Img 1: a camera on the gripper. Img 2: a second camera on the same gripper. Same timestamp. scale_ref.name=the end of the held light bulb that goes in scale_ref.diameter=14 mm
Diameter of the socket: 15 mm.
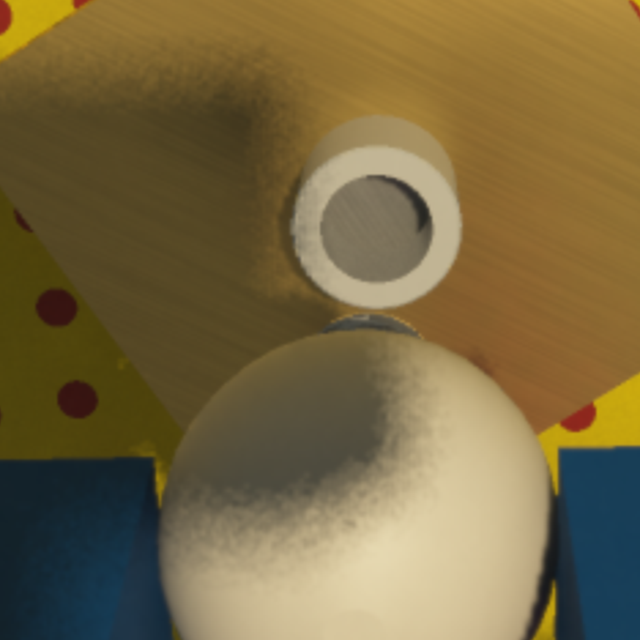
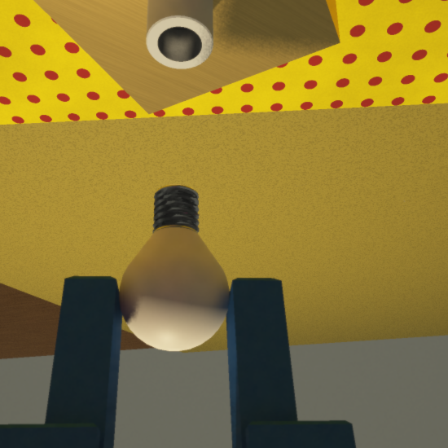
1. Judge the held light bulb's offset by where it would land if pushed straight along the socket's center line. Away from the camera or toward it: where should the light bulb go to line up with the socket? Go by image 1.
Away from it

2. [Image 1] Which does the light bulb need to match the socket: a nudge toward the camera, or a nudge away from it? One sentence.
It needs a nudge away from the camera.
